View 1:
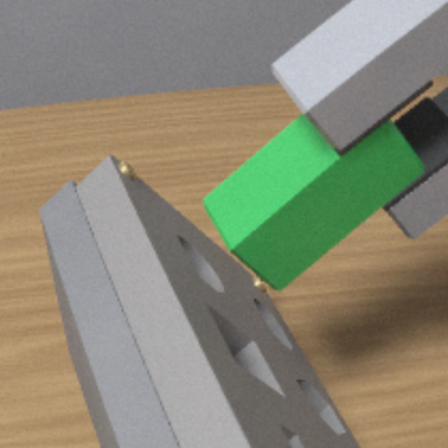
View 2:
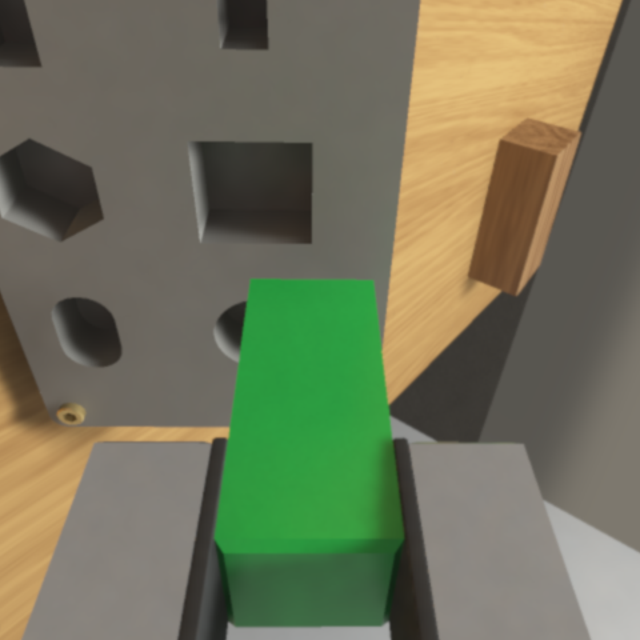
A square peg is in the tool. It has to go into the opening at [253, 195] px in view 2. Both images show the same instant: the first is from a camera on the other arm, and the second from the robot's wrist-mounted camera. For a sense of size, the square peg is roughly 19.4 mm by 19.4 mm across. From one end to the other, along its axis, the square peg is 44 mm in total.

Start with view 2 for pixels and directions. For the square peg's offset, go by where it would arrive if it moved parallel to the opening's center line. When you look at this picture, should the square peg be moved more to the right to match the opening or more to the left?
left

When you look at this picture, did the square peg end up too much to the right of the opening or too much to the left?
right

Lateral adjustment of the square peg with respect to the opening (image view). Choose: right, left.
Left

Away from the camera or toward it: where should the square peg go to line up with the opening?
Toward it
